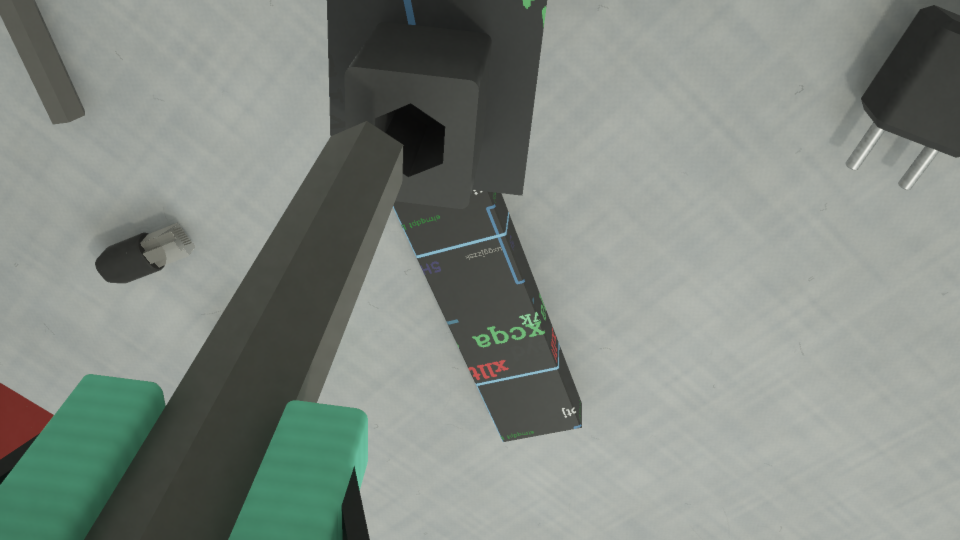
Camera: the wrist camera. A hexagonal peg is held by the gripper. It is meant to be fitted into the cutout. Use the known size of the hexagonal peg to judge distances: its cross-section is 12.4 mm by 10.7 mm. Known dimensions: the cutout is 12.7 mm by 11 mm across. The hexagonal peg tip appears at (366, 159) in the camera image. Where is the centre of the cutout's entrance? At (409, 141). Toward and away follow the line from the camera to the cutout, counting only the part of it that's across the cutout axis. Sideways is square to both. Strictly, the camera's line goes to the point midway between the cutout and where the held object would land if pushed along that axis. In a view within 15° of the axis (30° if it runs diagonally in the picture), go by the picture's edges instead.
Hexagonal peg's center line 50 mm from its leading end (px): (254, 388)
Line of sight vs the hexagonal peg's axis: 29 degrees
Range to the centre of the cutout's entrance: 12.7 cm
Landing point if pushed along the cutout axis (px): (378, 136)
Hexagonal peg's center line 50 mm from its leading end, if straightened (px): (254, 388)
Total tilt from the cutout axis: 0 degrees
